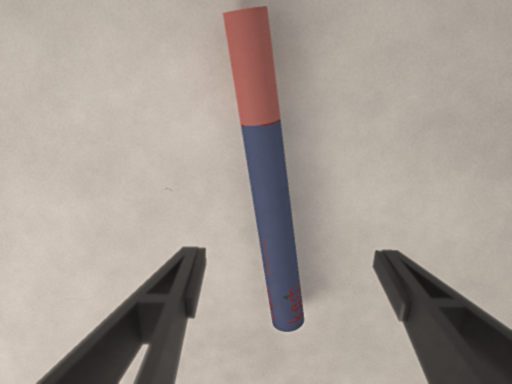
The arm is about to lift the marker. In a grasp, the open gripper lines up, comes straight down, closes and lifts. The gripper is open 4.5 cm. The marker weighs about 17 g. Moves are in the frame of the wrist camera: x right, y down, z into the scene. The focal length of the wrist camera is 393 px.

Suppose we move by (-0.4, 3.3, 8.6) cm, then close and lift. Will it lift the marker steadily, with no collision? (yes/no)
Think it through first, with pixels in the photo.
Open fingertips: (219, 294) and (311, 296)
Their height above the table: 0.5 cm
Way in: clear.
The fingers overlap it by 1.1 cm from their tips.
Width at the pads: 1.5 cm
Once gripped, the pads press on it head-on.
Weight: about 17 g
Center of mass: (269, 188), 5.8 cm horizontally from the middle of where it's gripped
The pads can hold that.
Answer: yes
